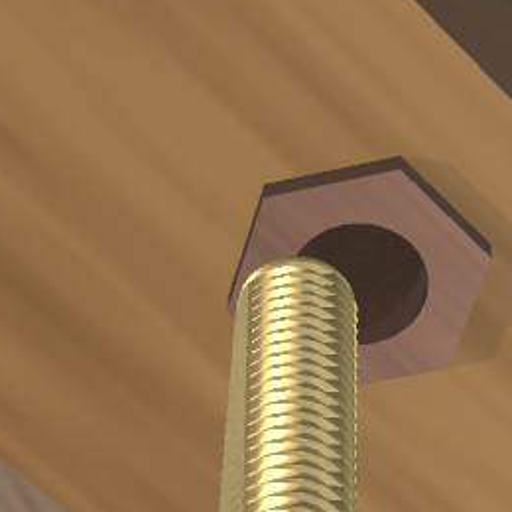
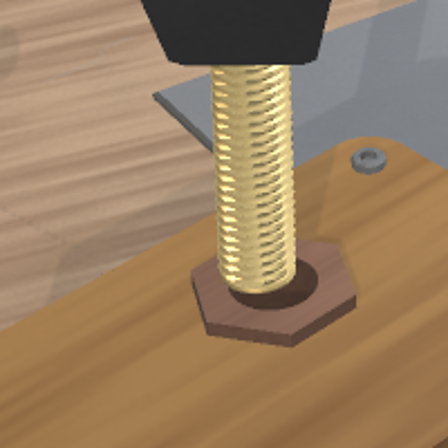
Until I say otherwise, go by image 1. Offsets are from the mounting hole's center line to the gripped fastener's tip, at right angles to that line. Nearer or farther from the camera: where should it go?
farther
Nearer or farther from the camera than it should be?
nearer
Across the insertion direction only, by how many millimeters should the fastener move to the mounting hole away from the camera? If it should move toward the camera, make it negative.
+1.3 mm
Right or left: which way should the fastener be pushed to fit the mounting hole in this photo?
It should be pushed to the right.
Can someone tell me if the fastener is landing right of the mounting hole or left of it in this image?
It's landing left of it.
